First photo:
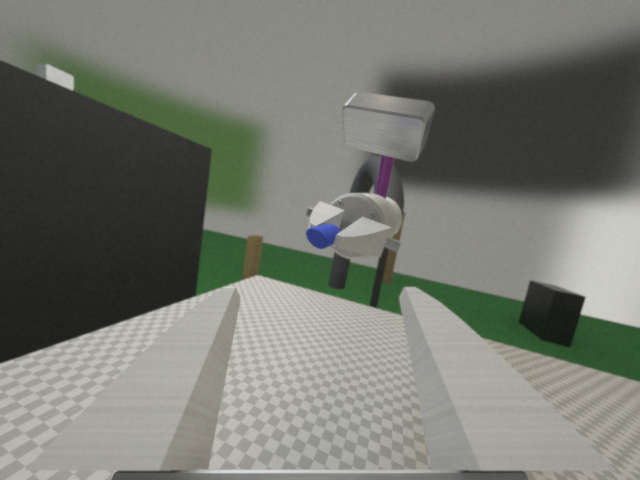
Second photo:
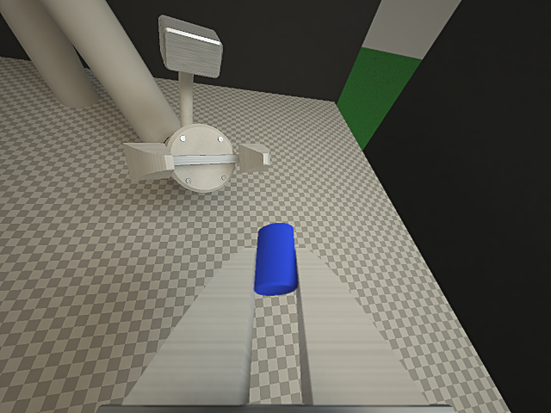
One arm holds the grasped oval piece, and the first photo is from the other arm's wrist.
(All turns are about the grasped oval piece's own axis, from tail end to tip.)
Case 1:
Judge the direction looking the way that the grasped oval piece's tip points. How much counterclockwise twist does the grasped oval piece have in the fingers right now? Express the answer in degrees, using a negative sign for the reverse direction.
17.7
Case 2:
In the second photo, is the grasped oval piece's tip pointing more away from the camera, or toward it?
Away
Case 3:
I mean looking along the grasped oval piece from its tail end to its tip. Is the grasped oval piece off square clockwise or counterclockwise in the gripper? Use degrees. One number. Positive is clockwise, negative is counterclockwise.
-17.7
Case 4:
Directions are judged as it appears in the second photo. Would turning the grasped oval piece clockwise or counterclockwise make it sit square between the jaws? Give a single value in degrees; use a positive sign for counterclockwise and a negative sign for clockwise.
-17.7
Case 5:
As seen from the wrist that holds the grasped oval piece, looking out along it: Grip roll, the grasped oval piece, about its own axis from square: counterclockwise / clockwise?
Counterclockwise
